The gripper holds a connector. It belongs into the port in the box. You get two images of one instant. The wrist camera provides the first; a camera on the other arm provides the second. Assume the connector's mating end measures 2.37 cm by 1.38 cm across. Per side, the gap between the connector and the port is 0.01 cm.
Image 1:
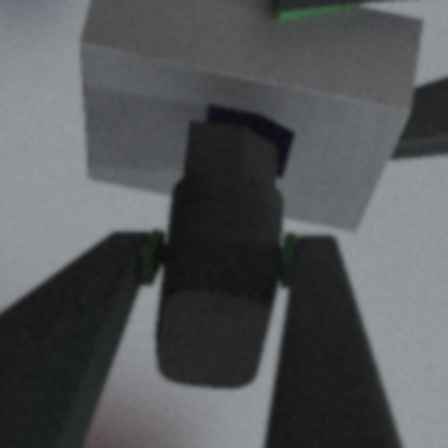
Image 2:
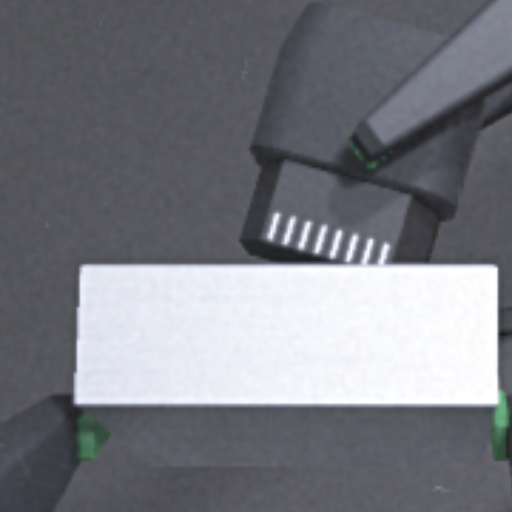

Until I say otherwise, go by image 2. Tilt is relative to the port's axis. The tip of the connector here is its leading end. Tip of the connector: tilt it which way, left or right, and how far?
16° to the right
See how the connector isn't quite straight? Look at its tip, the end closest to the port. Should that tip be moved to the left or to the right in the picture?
Right
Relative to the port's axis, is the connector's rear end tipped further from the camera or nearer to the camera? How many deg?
nearer, 6°
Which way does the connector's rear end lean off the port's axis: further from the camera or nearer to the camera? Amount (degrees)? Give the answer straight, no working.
nearer, 6°
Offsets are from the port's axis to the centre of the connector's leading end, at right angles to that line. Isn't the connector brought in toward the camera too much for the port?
No
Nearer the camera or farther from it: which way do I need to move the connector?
Nearer the camera.
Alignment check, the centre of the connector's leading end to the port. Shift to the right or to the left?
left
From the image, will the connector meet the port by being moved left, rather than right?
Yes
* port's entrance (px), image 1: (246, 147)
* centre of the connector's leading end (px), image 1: (226, 176)
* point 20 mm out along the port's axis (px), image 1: (224, 261)
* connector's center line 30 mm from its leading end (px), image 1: (213, 334)
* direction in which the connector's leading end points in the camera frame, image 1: [0.01, -0.79, 0.61]
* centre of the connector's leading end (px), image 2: (327, 269)
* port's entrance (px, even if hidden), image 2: (316, 312)
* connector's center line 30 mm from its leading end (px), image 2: (392, 51)
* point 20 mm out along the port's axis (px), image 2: (318, 161)
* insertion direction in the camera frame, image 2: [0.00, 0.98, -0.18]
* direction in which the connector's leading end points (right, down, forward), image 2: [-0.28, 0.96, -0.09]
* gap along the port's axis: 6.2 mm
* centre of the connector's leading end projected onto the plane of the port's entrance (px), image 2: (327, 316)
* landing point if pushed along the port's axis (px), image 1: (233, 141)
